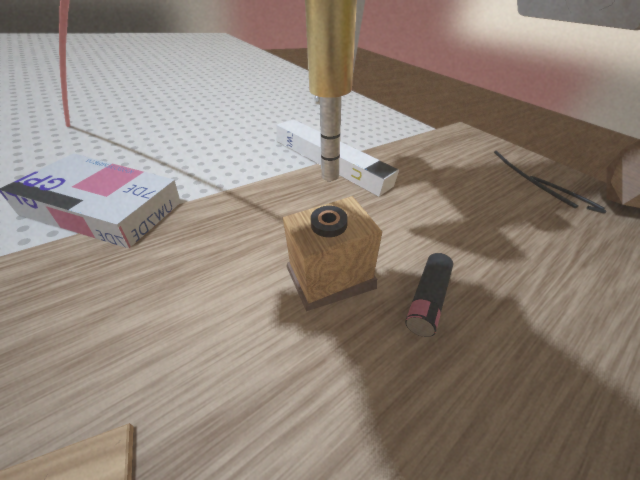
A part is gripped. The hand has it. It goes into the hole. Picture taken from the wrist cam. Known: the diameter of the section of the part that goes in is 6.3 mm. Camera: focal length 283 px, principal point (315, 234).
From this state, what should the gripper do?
Shift the part 1 mm to the left and 8 mm further from the camera. Then push it straight in.
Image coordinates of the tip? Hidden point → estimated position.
(330, 178)
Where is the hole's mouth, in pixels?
(328, 217)
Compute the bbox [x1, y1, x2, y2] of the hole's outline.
[321, 212, 336, 222]
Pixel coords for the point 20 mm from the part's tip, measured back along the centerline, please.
(330, 123)
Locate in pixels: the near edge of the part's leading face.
(330, 181)
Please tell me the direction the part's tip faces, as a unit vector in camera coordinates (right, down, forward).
[0.03, 0.69, 0.72]
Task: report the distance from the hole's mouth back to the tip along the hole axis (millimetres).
27 mm
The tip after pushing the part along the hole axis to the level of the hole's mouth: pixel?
(330, 230)
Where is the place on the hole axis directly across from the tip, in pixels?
(328, 166)
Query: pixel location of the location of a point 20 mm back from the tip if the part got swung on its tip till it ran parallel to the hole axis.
(330, 123)
